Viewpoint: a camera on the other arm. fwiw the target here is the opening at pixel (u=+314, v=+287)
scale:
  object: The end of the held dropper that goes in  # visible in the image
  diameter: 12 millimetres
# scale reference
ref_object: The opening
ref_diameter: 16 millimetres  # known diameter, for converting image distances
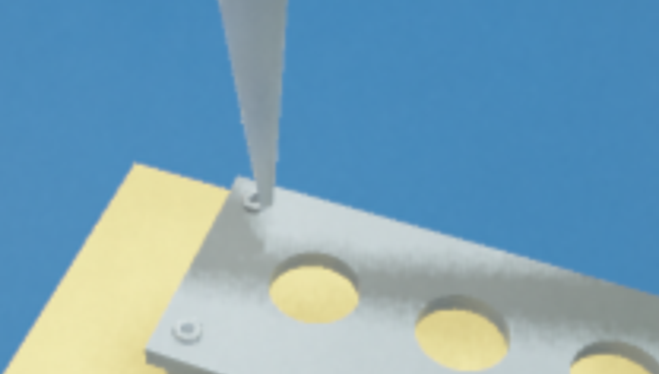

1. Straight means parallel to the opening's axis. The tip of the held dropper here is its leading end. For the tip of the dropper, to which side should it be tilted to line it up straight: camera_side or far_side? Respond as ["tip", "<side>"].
["tip", "far_side"]

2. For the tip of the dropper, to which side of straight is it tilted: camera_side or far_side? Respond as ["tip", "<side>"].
["tip", "camera_side"]

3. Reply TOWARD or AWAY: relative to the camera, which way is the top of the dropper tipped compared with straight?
AWAY

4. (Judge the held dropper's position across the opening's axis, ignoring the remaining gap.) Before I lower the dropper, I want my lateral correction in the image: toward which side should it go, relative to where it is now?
The right.

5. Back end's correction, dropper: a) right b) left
a

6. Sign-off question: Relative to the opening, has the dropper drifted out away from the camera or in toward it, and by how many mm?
Out away from the camera, 9 mm

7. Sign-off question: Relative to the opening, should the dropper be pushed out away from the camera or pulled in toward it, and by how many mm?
In toward the camera, 9 mm
